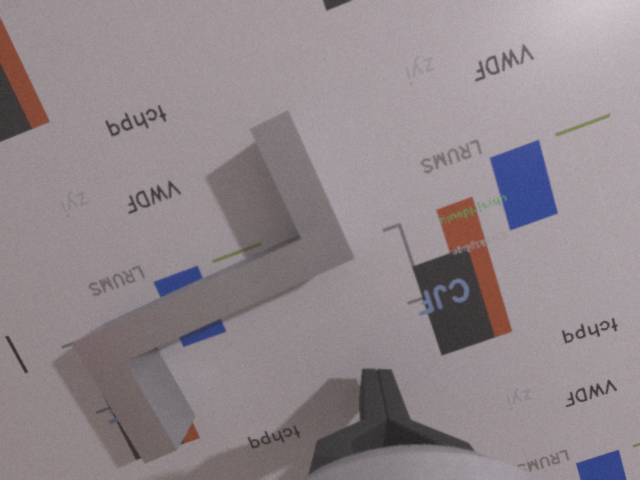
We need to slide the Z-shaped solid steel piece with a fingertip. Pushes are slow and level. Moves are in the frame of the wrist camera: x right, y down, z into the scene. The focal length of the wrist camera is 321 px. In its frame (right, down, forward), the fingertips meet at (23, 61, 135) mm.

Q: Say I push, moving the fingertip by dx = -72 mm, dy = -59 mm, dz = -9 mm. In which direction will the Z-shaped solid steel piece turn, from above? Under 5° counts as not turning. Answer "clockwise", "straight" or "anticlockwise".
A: anticlockwise
